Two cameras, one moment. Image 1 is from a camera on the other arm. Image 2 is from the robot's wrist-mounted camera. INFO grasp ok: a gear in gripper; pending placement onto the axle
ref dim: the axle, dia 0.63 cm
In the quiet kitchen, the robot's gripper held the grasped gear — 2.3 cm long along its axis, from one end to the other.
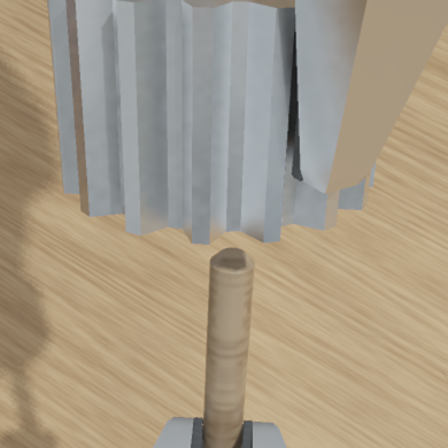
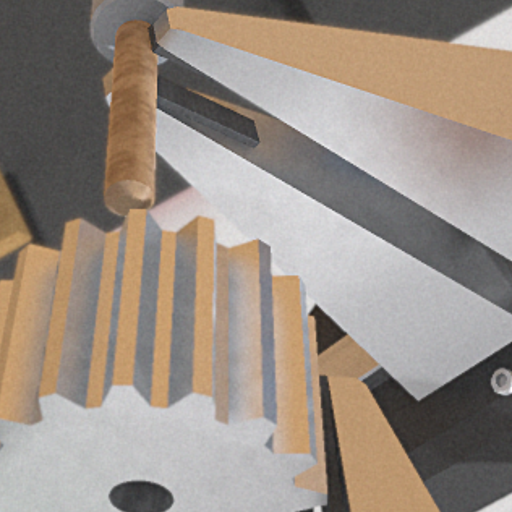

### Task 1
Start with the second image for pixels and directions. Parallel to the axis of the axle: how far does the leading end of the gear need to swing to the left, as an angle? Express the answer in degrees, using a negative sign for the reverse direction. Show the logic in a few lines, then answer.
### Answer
Leading end at (153, 324)
20 mm back along its center line: (142, 473)
If it were straight, that would be at (149, 473)
The difference has a component of 6.9 px to the left
At about 9.69 px/mm, that's 6.9 / 9.69 = 0.7 mm
Its tail end leans asin(0.7 / 20) = 2° that way, so its leading end points to the right
Final answer: 2
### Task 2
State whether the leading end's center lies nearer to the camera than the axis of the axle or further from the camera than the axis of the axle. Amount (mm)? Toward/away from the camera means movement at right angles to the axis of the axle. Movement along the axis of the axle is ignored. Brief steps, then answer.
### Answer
The second image: leading end at (153, 324), axle at (128, 206)
The first image: leading end at (217, 175), axle at (232, 254)
Let g be the gap along the axis, d the offset away from the second image's camera, and s the offset to the right in the second image
s ≈ 3.4 mm
In the second image it looks 13.6 mm out along the axis: 0.69 g + 0.72 d - 0.01 s = 13.6
In the first image it looks 9.4 mm out along the axis: 0.87 g - 0.28 d - 0.4 s = 9.4
Solving: g = 14.1 mm, d = 5.4 mm
Final answer: 5.4 mm further
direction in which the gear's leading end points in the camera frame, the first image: [-0.02, 0.87, 0.49]
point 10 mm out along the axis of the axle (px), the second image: (125, 265)
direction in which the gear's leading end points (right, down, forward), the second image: [0.07, -0.67, 0.74]
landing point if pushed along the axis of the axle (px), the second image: (154, 237)
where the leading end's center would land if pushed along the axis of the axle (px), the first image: (213, 274)
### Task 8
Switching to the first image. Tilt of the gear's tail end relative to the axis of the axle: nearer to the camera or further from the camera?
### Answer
further
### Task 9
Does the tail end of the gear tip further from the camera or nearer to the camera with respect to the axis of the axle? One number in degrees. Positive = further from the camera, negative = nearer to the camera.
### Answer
2
